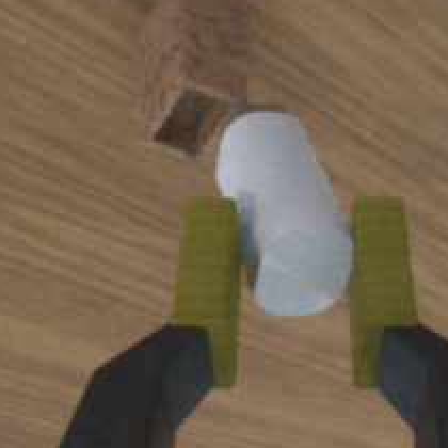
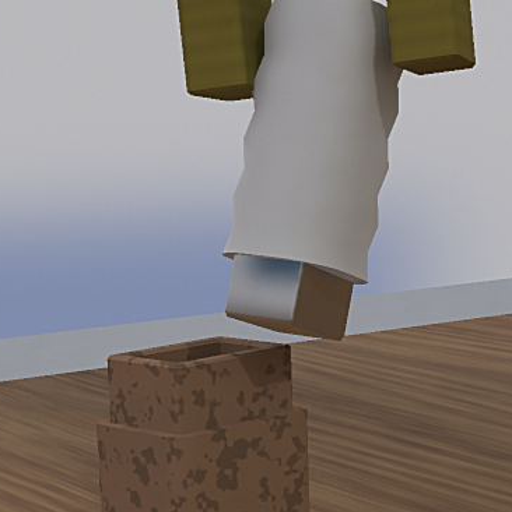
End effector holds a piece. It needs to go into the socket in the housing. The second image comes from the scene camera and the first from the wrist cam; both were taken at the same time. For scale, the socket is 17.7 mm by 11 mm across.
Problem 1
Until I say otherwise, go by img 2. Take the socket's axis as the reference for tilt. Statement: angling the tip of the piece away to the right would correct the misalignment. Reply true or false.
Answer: true

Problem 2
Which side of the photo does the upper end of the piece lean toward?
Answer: The right.

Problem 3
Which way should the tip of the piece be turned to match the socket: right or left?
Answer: Right

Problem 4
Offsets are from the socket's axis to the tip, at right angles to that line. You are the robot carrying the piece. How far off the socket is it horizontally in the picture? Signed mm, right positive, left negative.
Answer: +12 mm

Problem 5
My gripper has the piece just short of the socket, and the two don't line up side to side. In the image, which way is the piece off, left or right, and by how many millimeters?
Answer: Right, 12 mm

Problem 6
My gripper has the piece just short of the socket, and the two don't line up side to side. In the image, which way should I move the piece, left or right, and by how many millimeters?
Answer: Left, 12 mm

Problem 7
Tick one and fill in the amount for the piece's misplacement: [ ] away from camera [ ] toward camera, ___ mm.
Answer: Toward camera, 5 mm

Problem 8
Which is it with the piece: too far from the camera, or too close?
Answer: Too close to the camera, 5 mm.

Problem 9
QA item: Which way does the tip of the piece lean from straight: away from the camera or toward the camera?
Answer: The tip leans 12° toward the camera.

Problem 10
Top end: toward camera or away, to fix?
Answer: toward
